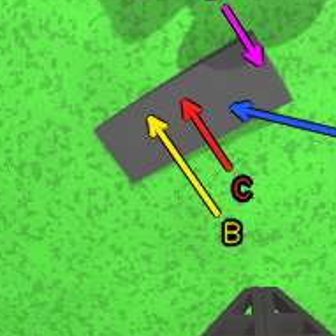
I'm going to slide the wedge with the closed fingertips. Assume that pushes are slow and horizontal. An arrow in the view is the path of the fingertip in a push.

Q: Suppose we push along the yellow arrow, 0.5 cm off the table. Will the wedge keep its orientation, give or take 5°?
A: No
